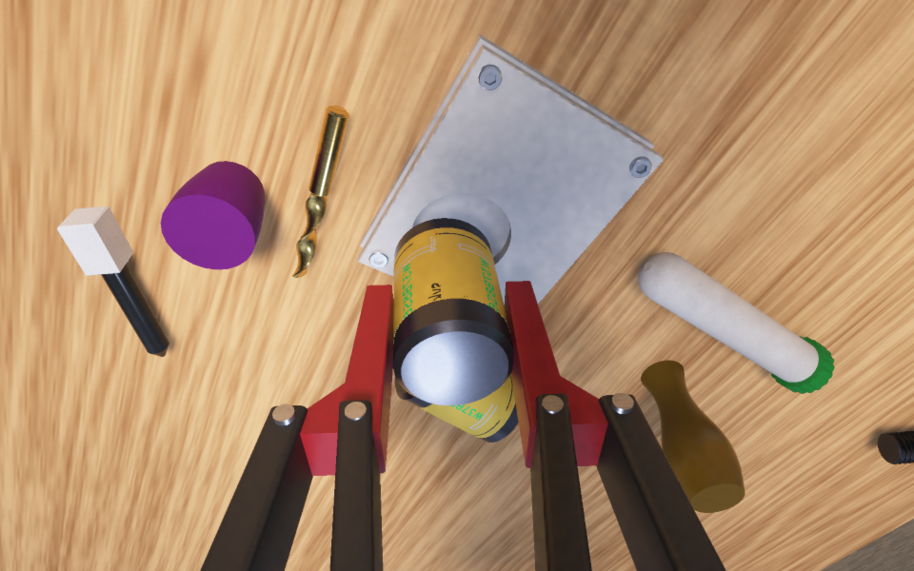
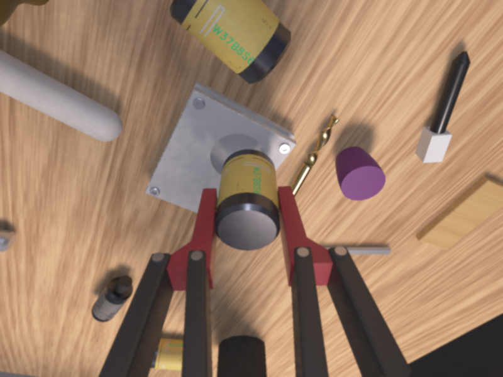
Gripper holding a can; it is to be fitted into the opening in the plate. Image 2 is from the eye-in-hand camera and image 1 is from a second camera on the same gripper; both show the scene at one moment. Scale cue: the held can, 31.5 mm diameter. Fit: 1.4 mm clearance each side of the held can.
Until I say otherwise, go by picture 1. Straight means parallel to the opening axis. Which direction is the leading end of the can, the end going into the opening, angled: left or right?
left
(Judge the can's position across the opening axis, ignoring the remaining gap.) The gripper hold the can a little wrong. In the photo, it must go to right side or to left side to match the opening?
Right side
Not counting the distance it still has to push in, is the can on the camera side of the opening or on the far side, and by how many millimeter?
On the camera side, 1.2 mm.
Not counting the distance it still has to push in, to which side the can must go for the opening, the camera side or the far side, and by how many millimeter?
To the far side, 1.2 mm.
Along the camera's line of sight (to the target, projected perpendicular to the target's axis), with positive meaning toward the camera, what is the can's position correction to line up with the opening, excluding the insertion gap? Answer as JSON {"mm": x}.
{"mm": -1.2}
